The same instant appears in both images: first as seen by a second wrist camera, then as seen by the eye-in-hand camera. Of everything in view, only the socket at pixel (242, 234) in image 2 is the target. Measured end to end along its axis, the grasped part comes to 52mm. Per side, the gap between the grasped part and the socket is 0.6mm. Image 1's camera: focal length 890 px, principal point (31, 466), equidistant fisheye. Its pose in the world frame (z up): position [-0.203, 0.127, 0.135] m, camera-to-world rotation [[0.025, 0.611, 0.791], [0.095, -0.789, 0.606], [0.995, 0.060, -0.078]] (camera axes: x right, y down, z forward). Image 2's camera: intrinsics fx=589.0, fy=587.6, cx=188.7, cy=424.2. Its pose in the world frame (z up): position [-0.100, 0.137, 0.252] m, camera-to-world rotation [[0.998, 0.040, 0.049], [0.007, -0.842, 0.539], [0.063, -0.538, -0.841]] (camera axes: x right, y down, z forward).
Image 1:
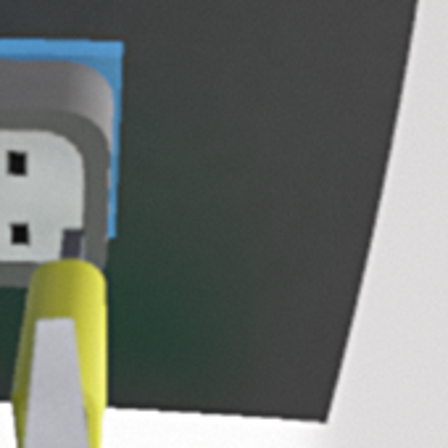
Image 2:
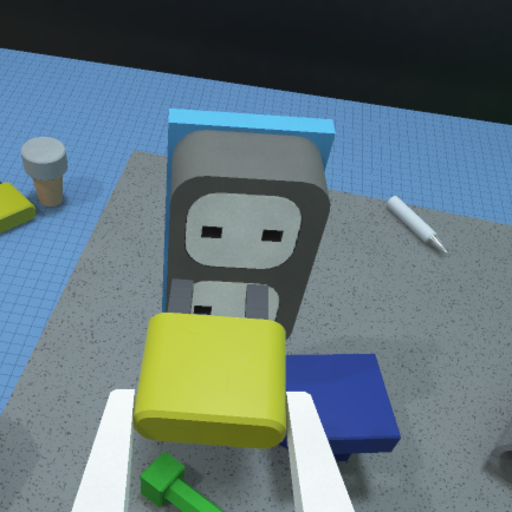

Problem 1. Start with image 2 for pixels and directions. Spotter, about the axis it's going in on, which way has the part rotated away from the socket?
Counterclockwise
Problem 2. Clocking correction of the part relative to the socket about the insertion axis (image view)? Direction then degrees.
CW 3 deg
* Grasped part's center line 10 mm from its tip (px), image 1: (72, 314)
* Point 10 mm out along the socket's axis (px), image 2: (243, 252)
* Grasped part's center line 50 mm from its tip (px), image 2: (208, 427)
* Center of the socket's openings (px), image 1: (18, 199)
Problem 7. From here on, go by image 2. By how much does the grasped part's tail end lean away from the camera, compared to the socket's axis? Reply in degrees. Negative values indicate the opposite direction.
-1
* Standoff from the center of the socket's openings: 44.6 mm
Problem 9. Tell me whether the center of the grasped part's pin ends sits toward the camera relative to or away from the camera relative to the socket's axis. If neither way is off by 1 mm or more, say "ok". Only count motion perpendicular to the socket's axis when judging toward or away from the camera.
Toward
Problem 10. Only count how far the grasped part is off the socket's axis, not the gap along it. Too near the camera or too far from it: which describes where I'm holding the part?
Too near the camera.
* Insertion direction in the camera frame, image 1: [0.10, -0.79, 0.61]
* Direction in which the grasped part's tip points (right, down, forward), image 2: [0.08, -0.84, 0.54]
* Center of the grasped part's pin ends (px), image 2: (220, 285)
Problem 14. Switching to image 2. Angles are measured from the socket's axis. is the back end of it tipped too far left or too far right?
left
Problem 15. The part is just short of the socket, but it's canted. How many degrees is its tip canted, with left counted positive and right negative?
-4°
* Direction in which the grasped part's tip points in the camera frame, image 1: [0.10, -0.74, 0.67]
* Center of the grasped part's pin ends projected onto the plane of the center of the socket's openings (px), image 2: (217, 191)
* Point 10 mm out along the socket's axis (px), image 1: (14, 223)
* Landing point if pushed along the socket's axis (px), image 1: (86, 167)
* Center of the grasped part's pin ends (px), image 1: (75, 284)
